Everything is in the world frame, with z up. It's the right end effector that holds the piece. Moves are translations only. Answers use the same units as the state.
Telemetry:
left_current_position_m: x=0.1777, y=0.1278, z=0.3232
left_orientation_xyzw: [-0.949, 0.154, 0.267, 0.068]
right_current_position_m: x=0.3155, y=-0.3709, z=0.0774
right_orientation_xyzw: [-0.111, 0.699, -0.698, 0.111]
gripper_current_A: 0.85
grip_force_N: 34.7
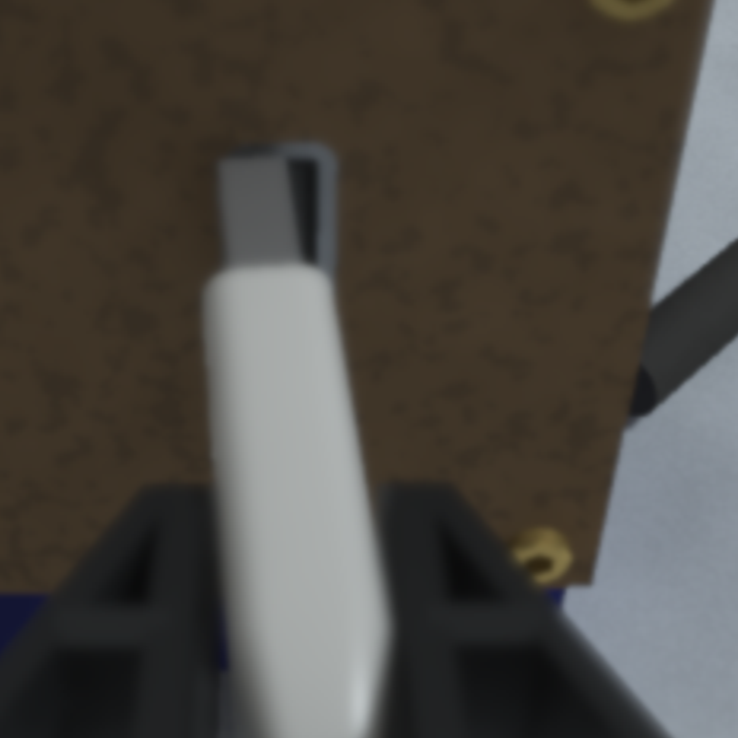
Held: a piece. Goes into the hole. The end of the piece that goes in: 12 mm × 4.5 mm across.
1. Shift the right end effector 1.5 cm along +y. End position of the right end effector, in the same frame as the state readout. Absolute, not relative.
x=0.3155, y=-0.3559, z=0.0774
